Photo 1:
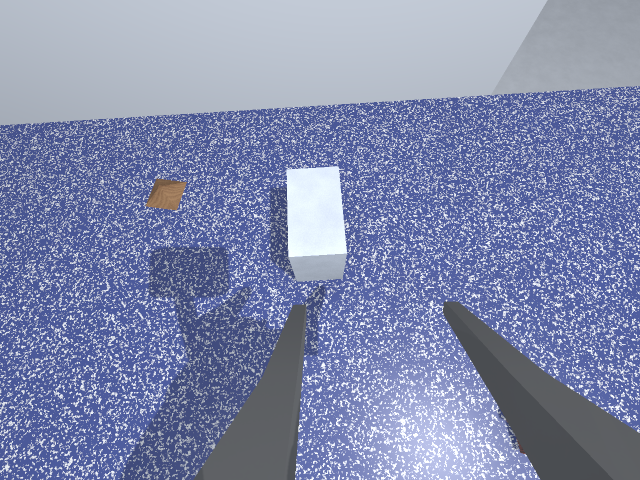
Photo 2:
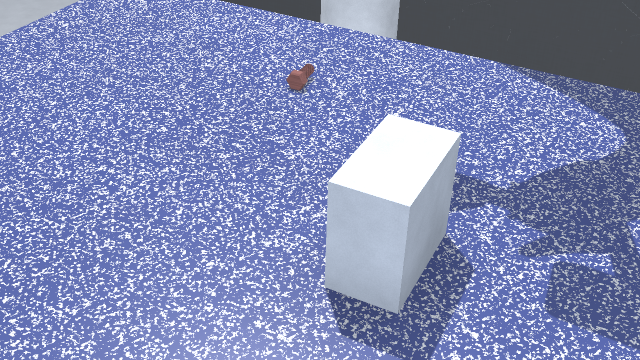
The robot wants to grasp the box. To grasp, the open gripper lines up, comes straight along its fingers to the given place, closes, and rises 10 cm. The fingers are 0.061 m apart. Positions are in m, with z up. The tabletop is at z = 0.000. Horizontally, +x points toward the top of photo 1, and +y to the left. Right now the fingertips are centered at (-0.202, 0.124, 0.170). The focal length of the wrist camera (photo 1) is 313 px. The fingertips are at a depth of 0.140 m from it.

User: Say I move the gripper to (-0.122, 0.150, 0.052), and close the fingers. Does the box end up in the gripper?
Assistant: Yes

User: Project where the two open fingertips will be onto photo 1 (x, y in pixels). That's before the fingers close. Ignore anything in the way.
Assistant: (286, 242) and (354, 241)

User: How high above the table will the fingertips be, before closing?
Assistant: 0.052 m
